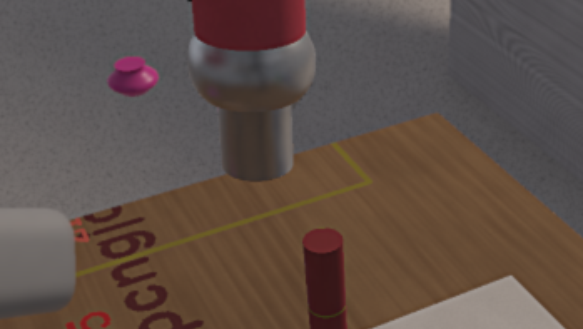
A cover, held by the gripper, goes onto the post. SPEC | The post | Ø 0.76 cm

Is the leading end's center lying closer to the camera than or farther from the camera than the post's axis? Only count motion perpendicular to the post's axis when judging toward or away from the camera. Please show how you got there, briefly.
Leading end at (257, 165), post at (322, 240)
Gap along the axis ≈ 21.7 mm
Pushed straight on, it lands at (269, 265)
Its miss has a component of 20.1 px closer to the camera
Scale that way ≈ 3.4 px/mm
Offset = 20.1 / 3.4 = 5.9 mm
=> Closer
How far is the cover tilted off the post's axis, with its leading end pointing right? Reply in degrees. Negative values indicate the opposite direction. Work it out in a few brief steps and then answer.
Leading end at (257, 165)
20 mm back along its center line: (251, 51)
If it were straight, that would be at (245, 56)
The difference has a component of 6.2 px right
At about 6.54 px/mm, that's 6.2 / 6.54 = 0.9 mm
Its back end leans asin(0.9 / 20) = 3° that way, so its leading end points left
=> -3
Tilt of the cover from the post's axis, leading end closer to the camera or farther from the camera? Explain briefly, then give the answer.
Leading end at (257, 165)
20 mm back along its center line: (251, 51)
If it were straight, that would be at (245, 56)
The difference has a component of 5.6 px farther from the camera
At about 2.98 px/mm, that's 5.6 / 2.98 = 1.9 mm
Its back end leans asin(1.9 / 20) = 5° that way, so its leading end points closer to the camera
=> Closer
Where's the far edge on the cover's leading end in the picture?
(257, 149)
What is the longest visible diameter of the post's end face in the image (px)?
40
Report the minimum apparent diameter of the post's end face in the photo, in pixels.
25
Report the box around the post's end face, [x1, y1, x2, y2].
[302, 227, 342, 252]
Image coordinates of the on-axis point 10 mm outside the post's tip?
(320, 196)
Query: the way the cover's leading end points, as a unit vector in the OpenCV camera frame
[-0.03, 0.84, 0.54]
